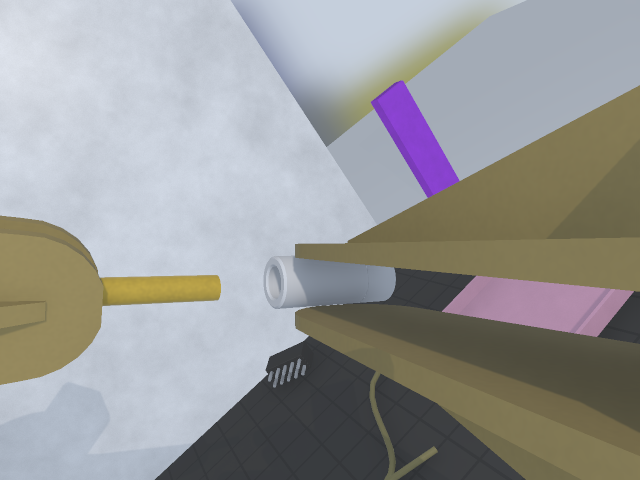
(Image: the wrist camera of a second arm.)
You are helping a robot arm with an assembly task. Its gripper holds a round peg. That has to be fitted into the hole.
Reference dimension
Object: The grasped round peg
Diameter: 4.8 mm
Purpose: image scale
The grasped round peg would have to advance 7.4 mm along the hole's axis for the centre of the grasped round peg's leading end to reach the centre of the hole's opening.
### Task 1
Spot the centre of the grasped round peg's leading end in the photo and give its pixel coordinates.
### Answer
(216, 287)
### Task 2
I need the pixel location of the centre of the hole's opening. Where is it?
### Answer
(273, 282)
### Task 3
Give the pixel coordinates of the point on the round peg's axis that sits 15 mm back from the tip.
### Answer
(131, 290)
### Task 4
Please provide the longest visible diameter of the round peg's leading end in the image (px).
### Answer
26 px
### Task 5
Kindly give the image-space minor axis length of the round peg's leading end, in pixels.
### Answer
8 px
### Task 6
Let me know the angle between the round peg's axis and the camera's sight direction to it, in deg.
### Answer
71°
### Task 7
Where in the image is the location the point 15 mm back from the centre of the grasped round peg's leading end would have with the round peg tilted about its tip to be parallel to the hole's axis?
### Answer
(131, 291)
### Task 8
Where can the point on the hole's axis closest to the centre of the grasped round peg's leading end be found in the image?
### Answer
(233, 284)
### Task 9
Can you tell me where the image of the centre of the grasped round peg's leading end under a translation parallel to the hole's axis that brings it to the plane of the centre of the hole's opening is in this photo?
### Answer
(253, 285)
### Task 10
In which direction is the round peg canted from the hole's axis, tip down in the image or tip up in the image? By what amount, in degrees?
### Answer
Down, 1°
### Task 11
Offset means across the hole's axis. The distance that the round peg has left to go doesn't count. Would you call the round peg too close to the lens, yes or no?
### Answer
No
